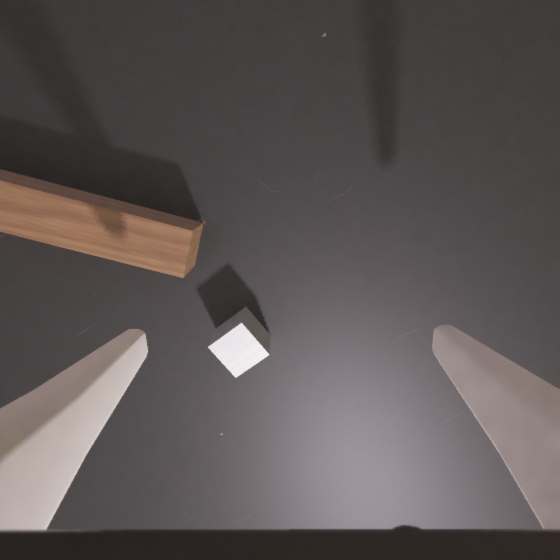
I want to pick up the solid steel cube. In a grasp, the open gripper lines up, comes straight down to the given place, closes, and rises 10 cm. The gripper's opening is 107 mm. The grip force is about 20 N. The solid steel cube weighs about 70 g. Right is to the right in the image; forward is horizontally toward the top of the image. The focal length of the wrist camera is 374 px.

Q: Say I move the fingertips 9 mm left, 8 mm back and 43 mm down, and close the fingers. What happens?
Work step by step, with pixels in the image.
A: Open fingertips: (161, 316) and (379, 313)
Their height above the table: 11 mm
Way in: clear.
The fingers overlap it by 10 mm from their tips.
They meet a corner or a slope.
That's too steep for friction to hold.
Answer: It slips out of the fingers as they lift.

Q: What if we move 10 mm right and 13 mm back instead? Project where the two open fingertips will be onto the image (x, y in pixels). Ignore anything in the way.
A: (174, 373) and (453, 370)

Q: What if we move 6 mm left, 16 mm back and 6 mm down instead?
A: (141, 372) and (407, 370)
